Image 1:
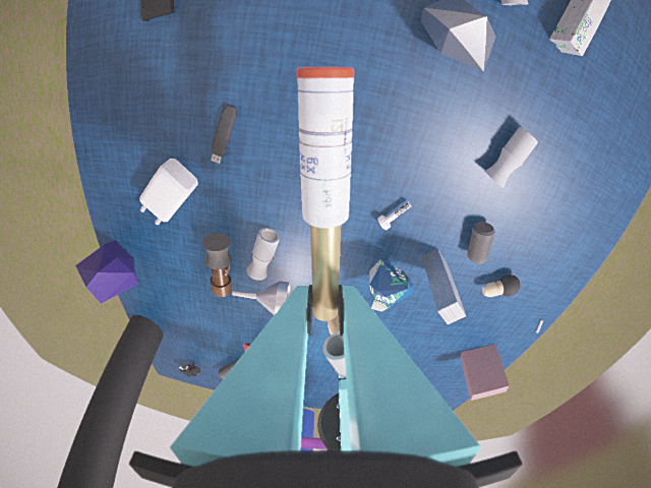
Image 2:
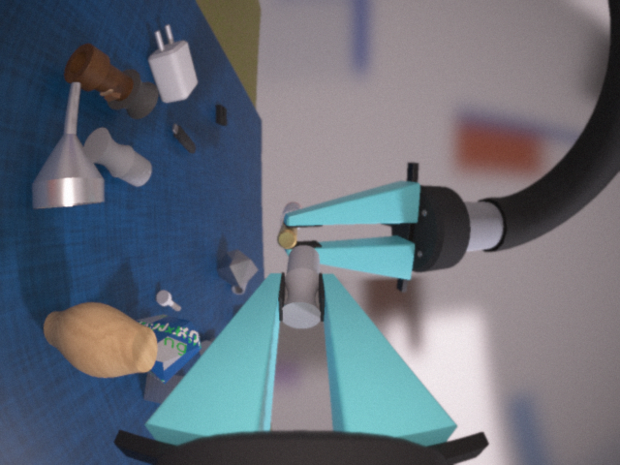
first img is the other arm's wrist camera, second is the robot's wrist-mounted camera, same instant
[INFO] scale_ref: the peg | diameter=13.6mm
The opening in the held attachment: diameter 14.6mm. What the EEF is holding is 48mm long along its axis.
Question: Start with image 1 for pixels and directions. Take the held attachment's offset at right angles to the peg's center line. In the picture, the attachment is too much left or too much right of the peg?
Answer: Too much right

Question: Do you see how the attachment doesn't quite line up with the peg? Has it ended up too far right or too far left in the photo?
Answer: It's ended up too far right.

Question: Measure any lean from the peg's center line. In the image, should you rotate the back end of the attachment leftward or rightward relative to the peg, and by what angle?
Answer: Leftward, 19.7°

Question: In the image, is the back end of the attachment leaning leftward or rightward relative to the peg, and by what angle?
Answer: Rightward, 19.7°

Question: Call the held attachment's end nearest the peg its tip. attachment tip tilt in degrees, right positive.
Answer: -19.7

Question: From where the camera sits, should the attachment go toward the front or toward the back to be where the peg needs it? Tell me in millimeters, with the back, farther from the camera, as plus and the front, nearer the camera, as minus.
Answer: +11.4 mm

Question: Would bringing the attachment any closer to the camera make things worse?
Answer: Yes

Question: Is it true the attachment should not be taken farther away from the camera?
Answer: No
